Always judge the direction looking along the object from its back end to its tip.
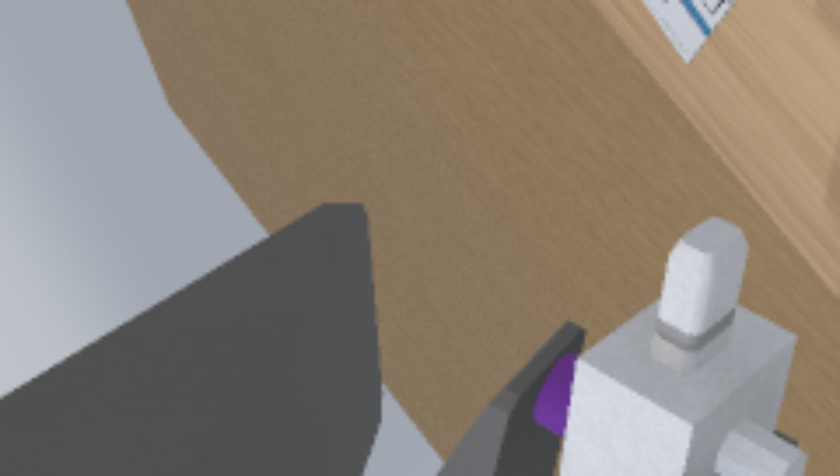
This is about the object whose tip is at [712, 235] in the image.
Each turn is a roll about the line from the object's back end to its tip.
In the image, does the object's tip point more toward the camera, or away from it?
Toward
